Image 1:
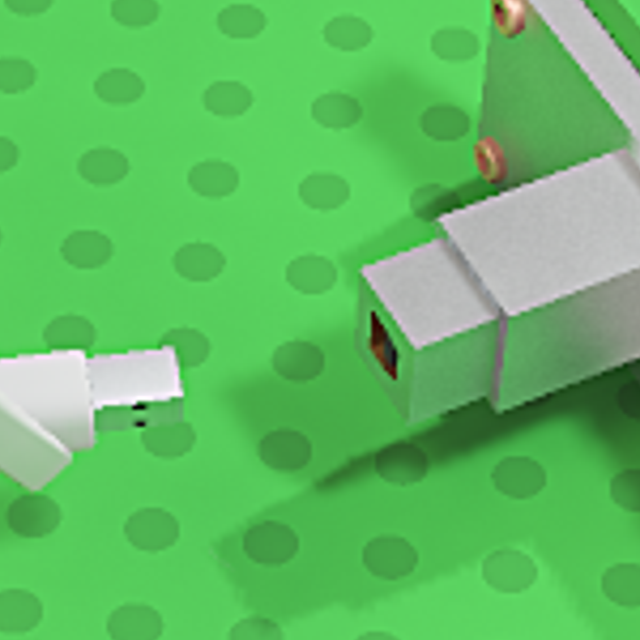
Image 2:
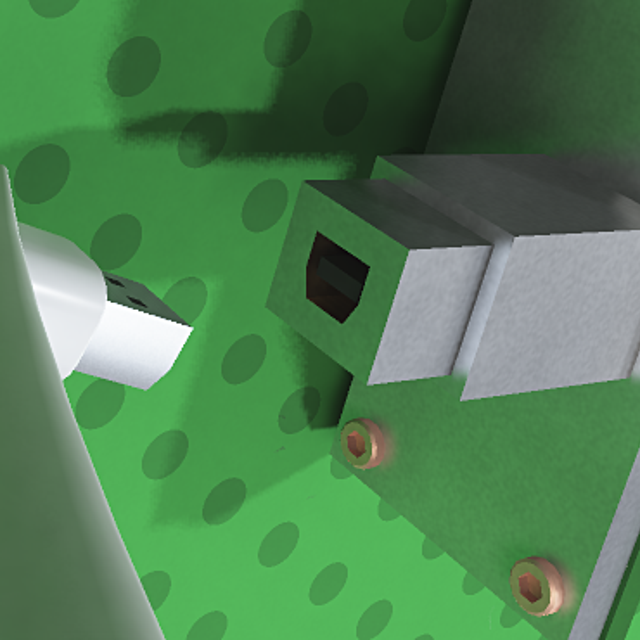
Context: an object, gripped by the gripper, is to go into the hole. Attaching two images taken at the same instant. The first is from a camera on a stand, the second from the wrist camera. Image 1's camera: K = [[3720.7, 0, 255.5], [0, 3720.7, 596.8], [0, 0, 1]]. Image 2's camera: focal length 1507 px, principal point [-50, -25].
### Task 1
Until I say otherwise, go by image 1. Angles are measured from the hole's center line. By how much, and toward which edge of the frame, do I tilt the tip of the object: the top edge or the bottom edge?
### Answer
13.5° toward the top edge
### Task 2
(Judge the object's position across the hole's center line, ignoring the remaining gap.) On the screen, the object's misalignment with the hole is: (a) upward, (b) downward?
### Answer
(a) upward
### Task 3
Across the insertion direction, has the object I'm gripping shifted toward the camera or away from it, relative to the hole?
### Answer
It has shifted toward the camera.
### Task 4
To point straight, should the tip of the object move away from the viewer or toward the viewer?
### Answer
away
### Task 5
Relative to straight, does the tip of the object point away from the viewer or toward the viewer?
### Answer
toward
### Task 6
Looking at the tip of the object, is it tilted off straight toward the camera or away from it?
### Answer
Toward
